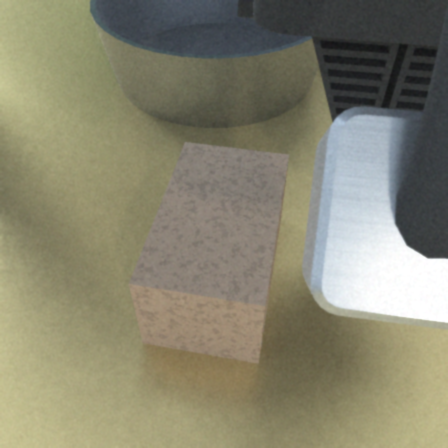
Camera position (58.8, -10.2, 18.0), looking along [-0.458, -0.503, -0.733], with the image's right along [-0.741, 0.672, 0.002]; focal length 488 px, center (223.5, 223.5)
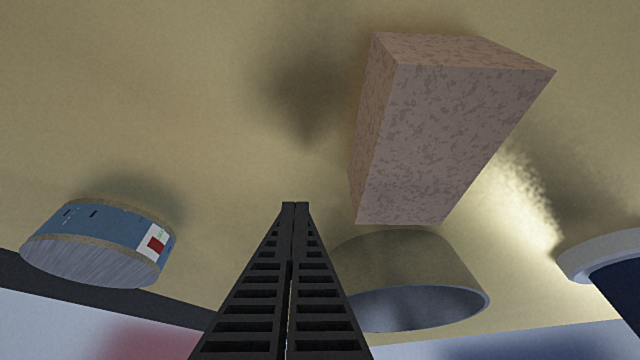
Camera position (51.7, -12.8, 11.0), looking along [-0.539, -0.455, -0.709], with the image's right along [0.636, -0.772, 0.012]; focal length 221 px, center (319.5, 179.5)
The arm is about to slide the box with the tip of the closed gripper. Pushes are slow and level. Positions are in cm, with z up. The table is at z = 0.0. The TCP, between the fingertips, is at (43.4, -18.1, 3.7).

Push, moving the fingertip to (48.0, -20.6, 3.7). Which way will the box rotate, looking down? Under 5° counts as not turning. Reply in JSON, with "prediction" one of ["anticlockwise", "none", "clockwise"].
{"prediction": "anticlockwise"}

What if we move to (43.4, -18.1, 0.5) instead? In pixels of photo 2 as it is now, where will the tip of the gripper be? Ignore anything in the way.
(299, 172)

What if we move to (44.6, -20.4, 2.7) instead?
(340, 204)

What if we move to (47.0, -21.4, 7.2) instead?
(406, 271)
